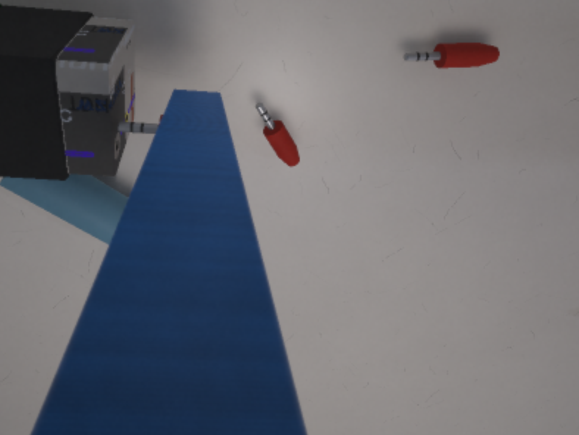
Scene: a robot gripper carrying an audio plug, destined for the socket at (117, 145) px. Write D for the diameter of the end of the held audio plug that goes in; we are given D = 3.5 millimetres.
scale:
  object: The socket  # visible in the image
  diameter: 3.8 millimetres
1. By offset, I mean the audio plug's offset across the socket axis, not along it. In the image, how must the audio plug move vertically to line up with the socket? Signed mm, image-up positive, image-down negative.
-6.6 mm
